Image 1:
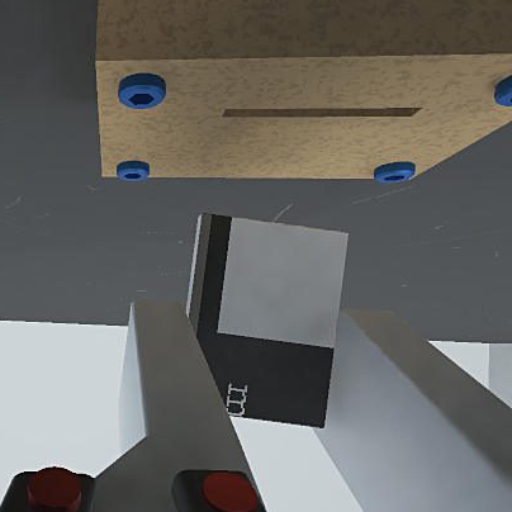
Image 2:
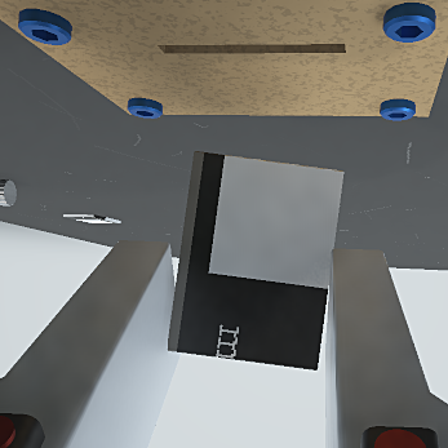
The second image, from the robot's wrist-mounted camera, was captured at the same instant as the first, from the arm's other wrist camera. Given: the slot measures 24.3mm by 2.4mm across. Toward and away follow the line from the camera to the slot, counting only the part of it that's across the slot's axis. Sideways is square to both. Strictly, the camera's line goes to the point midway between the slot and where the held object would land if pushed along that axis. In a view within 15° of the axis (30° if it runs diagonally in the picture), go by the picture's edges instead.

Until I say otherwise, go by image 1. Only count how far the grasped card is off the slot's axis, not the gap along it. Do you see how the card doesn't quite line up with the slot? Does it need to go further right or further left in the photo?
It needs to go further right.
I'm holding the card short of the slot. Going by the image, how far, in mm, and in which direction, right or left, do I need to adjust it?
6 mm, right
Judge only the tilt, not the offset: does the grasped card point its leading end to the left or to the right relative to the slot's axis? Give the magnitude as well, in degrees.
right, 5°
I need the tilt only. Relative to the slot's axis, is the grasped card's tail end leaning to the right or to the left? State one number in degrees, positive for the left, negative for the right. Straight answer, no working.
5
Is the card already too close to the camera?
No
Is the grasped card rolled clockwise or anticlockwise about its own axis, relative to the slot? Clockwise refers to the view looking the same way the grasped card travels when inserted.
clockwise
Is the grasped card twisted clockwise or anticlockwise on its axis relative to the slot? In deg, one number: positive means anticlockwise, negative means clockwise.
-7
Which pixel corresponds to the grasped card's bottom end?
(272, 223)
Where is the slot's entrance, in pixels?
(318, 112)
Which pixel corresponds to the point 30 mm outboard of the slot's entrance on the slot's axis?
(310, 340)
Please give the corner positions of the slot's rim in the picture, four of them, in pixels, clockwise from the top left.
(225, 109), (422, 107), (411, 116), (221, 117)
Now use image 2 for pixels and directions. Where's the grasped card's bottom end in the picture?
(269, 162)
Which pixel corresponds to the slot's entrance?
(251, 49)
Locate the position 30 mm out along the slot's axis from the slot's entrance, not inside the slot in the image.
(240, 280)
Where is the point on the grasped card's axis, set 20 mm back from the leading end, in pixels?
(253, 285)
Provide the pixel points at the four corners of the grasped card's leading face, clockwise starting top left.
(194, 150), (344, 170), (343, 173), (197, 153)
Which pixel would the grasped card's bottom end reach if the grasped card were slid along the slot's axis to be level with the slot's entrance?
(272, 97)
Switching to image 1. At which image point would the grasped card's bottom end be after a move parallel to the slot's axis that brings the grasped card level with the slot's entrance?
(274, 160)
